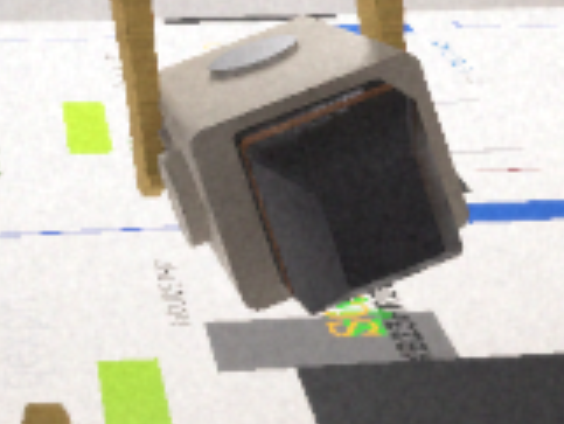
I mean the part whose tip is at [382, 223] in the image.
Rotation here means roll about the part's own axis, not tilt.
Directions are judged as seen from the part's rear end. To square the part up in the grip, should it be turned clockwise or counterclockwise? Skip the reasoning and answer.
counterclockwise

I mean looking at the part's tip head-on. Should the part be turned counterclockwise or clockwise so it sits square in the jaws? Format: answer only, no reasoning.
clockwise

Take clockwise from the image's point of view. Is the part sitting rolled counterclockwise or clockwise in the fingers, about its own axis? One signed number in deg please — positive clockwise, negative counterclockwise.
-17
